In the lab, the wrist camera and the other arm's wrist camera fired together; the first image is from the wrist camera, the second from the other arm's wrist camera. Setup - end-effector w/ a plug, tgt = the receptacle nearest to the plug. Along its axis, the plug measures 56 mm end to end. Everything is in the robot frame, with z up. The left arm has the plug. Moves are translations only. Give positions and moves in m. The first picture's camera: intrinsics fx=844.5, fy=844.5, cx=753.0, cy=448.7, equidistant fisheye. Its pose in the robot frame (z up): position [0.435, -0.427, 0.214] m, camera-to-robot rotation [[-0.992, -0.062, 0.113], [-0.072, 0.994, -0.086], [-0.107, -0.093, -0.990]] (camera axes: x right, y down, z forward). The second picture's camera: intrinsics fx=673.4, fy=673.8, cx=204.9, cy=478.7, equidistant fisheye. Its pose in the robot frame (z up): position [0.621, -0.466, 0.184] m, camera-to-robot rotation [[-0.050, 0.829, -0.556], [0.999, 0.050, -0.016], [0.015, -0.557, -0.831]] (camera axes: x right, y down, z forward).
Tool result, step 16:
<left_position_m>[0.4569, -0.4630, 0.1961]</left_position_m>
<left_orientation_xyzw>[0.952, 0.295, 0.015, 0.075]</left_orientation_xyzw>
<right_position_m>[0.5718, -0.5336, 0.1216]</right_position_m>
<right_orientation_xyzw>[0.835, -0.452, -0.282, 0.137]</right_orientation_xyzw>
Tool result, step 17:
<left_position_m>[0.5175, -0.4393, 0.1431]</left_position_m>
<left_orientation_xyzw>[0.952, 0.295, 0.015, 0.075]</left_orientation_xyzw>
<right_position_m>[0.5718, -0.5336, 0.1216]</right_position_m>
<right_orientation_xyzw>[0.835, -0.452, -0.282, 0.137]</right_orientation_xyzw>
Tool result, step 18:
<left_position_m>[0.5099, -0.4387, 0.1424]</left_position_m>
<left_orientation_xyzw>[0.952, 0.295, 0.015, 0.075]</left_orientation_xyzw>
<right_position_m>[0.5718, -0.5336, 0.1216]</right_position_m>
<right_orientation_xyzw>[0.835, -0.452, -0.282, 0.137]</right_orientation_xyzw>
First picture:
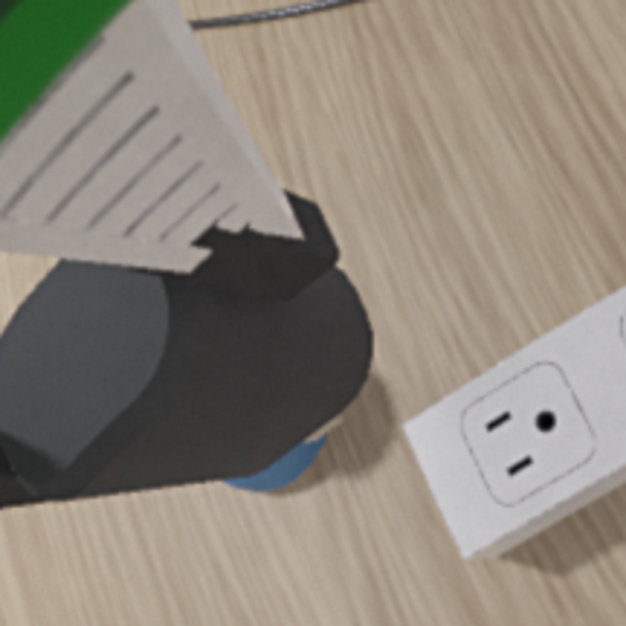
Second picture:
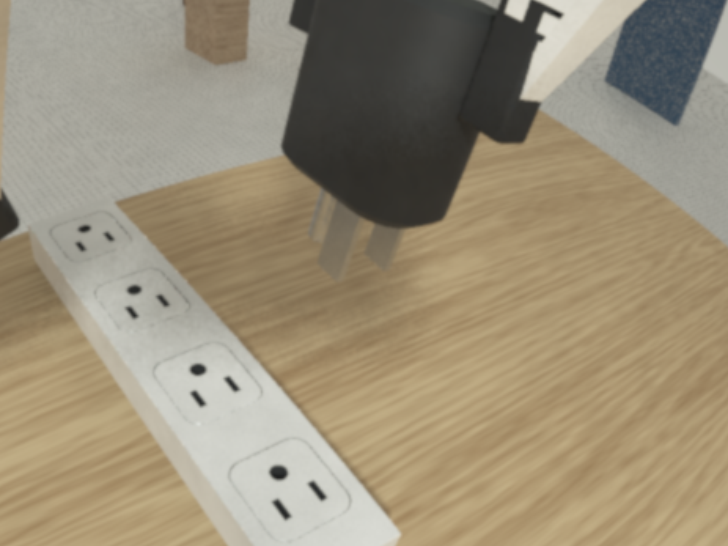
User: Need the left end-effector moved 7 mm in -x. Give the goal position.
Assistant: [0.5029, -0.4387, 0.1424]
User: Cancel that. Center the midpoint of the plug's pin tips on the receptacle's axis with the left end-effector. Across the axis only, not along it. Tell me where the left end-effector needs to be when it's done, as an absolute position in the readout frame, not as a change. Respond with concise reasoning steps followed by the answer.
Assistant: Now at [0.5099, -0.4387, 0.1424]
Move by [0.0002, 0.0000, 0.0000]
x: 0.5099 + 0.0002 = 0.5101
y: -0.4387 + 0.0000 = -0.4387
z: 0.1424 + 0.0000 = 0.1424
Answer: [0.5101, -0.4387, 0.1424]
